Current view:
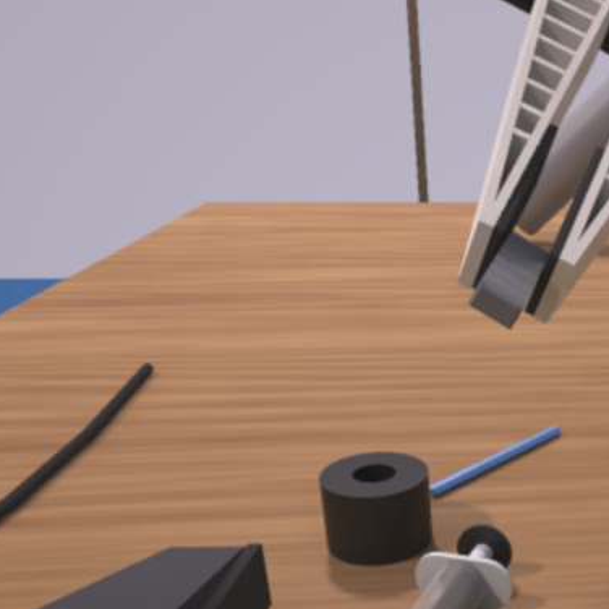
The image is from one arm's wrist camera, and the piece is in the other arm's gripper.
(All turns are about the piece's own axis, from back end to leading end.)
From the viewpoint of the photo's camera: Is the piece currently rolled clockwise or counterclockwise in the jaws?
clockwise
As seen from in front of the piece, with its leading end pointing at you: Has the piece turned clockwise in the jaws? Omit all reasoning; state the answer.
yes
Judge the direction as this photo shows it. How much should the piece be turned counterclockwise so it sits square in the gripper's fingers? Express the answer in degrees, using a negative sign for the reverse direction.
7
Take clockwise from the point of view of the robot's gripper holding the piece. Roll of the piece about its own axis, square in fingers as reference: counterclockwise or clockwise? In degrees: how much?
counterclockwise, 7°
